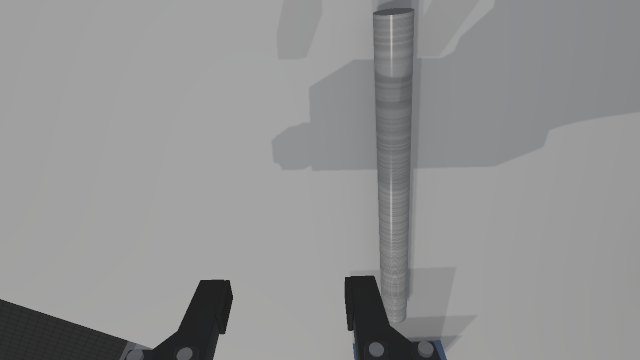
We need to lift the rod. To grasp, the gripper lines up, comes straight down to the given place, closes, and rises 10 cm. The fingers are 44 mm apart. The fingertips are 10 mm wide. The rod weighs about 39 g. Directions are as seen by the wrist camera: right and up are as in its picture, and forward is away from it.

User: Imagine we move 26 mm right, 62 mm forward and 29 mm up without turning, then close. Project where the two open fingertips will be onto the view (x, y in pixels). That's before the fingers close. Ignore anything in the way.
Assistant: (304, 203) and (382, 202)

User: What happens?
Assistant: A finger hits the rod on the way in.

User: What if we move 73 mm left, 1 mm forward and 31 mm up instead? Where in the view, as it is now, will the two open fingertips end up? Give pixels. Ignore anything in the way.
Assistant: (45, 207) and (157, 205)

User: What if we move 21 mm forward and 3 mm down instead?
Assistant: (243, 280) and (341, 277)

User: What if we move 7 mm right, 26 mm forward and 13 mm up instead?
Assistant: (260, 242) and (356, 240)

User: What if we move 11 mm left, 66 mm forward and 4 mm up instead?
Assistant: (241, 247) and (318, 245)

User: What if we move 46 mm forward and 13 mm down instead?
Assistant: (253, 287) and (338, 285)

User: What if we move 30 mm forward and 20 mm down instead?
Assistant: (246, 311) and (340, 309)

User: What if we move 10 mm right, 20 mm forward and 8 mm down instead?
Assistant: (265, 292) and (364, 290)
